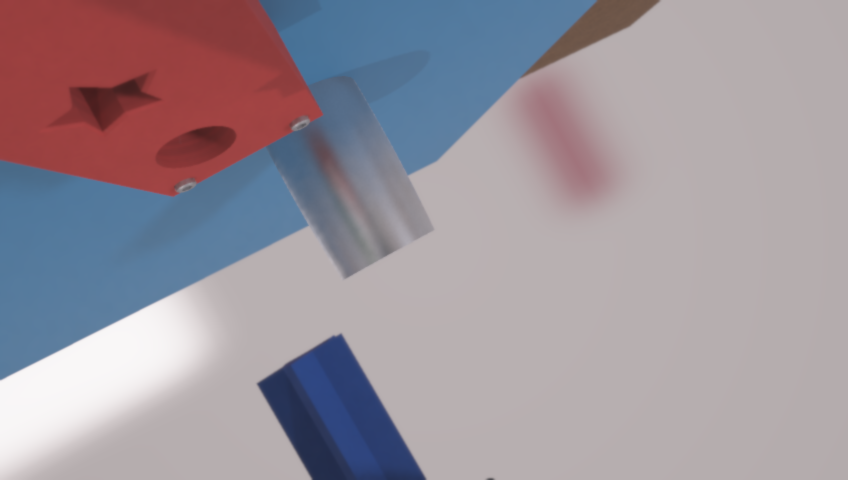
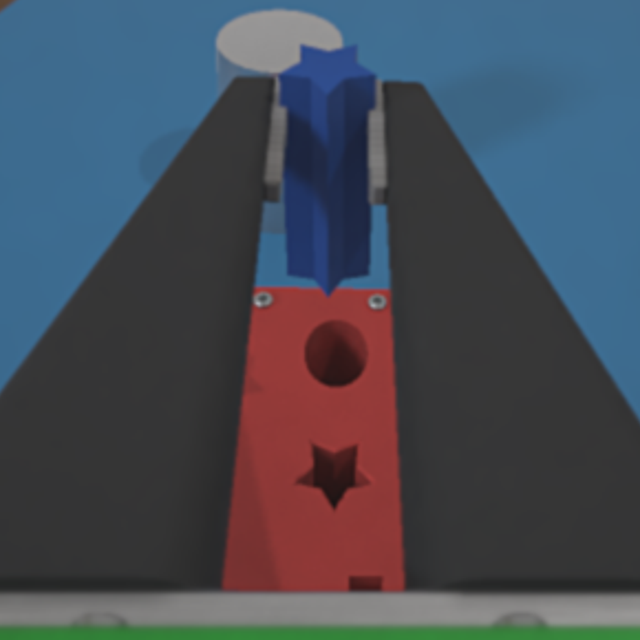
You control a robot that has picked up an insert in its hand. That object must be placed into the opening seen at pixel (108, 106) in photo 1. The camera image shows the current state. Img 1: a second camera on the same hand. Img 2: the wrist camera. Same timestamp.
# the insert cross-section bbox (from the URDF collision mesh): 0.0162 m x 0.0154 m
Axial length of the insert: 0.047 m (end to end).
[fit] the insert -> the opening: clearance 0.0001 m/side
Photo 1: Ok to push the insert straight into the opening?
No. Shift the insert 0.0073 m left and 0.0147 m towards the camera. Then push it straight in.
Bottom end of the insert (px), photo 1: (302, 355)
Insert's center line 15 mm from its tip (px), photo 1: (346, 432)
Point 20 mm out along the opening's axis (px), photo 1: (177, 230)
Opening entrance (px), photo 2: (334, 471)
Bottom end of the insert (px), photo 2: (328, 265)
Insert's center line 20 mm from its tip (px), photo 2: (328, 189)
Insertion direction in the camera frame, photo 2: [-0.06, 0.81, 0.58]
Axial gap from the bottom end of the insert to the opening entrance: 0.0451 m
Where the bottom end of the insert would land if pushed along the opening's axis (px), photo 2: (323, 407)
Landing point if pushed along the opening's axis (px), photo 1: (174, 123)
